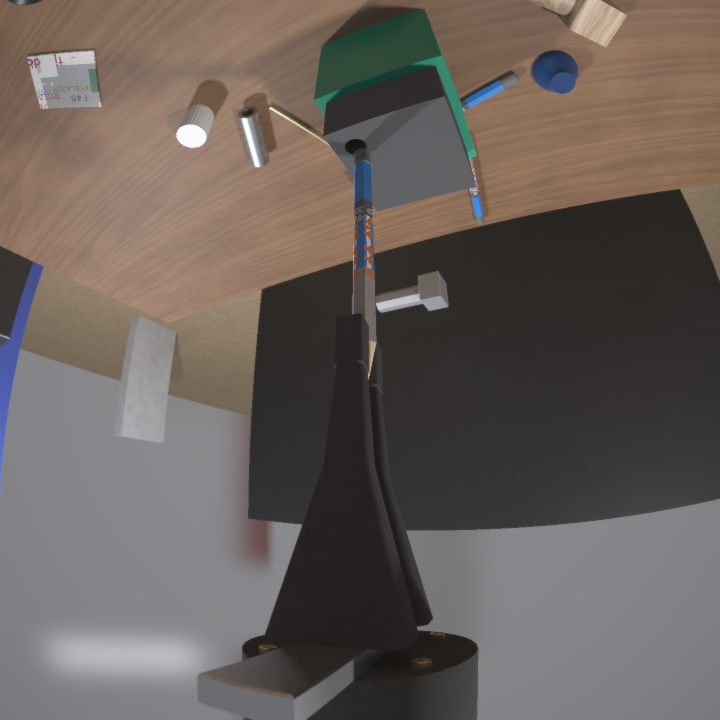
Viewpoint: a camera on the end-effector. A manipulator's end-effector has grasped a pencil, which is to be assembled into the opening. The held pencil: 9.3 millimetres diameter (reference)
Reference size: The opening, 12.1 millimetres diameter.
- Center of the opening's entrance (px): (355, 147)
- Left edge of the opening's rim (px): (344, 147)
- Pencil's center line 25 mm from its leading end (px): (362, 179)
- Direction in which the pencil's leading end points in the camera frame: [0.00, -0.88, 0.48]
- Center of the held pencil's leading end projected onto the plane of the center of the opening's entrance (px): (362, 150)

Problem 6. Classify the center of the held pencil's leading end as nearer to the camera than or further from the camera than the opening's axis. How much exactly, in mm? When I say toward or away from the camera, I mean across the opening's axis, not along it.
3.1 mm further

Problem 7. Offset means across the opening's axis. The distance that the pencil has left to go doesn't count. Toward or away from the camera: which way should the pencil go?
Toward the camera

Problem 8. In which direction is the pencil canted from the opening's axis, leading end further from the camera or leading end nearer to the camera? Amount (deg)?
10° further

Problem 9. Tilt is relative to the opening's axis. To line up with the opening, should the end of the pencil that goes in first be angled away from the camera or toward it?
toward
